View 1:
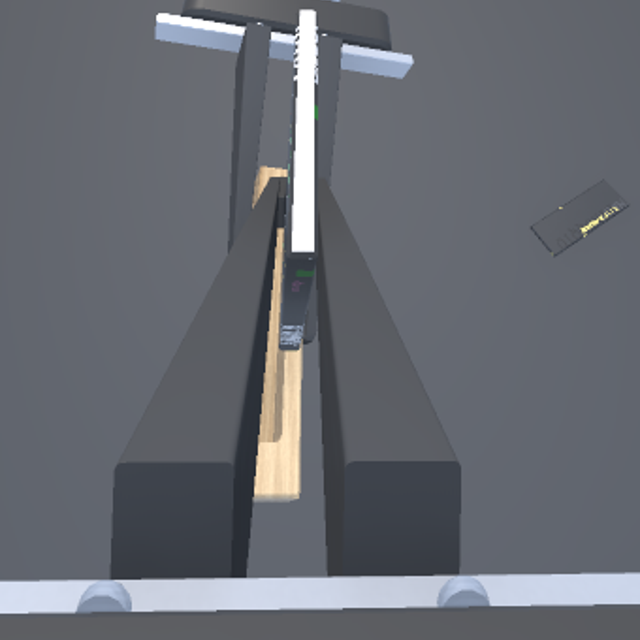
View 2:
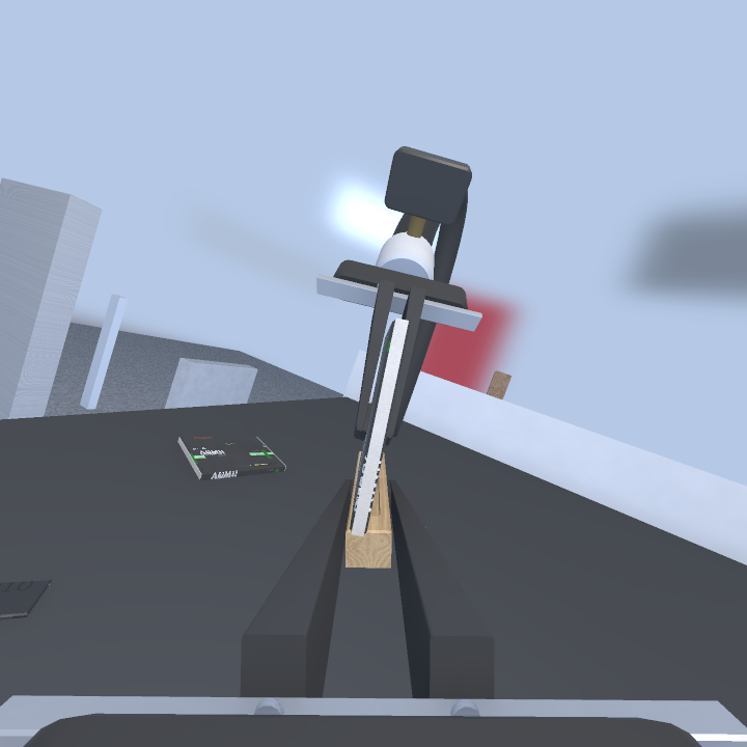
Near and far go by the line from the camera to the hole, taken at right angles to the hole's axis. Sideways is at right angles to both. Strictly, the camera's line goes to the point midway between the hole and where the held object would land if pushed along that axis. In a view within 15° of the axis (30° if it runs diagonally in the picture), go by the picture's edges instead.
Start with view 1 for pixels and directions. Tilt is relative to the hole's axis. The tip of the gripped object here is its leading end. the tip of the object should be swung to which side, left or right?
left

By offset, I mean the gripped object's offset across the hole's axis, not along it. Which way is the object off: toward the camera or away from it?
Away from the camera, 21 mm.

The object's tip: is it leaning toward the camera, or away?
away

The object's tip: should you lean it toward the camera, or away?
toward
